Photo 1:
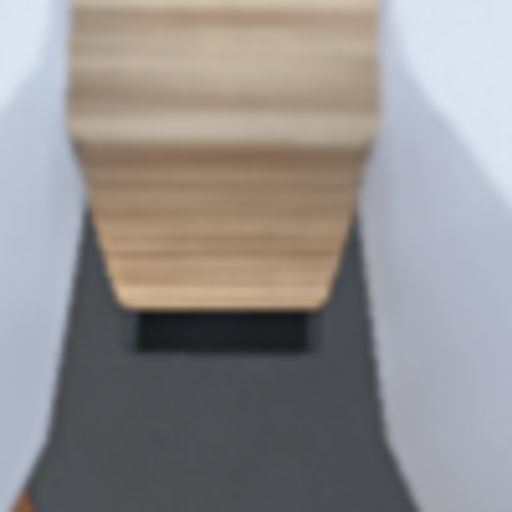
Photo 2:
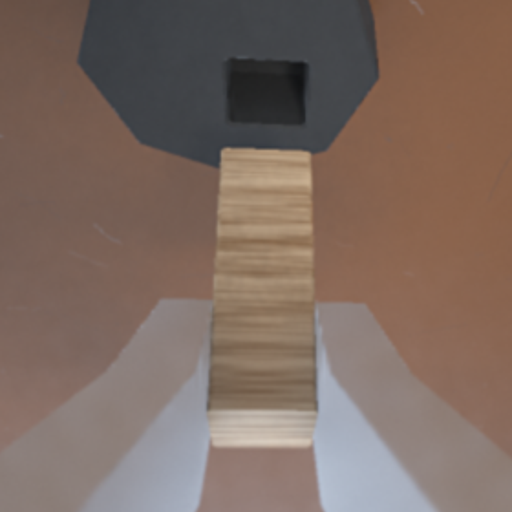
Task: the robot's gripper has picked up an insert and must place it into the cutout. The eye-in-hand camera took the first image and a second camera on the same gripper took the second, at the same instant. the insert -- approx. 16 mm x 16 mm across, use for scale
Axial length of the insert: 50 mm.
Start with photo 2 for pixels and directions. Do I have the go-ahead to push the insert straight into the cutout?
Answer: Yes. It's lined up and straight, so push it straight in.
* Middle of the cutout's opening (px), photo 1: (223, 260)
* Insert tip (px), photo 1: (224, 203)
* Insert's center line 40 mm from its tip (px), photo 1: (225, 46)
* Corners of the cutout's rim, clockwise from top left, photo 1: (133, 168), (316, 170), (316, 353), (127, 353)
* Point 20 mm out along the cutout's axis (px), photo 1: (225, 210)
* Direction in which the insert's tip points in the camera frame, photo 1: [-0.07, 0.33, 0.94]
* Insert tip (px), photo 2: (265, 180)
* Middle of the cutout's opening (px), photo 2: (267, 95)
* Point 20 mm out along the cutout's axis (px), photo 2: (265, 170)
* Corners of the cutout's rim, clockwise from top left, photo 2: (224, 59), (310, 64), (304, 127), (228, 124)
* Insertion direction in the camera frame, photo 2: [-0.02, -0.89, 0.46]
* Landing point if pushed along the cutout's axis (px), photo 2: (267, 96)
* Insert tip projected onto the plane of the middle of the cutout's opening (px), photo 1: (223, 259)
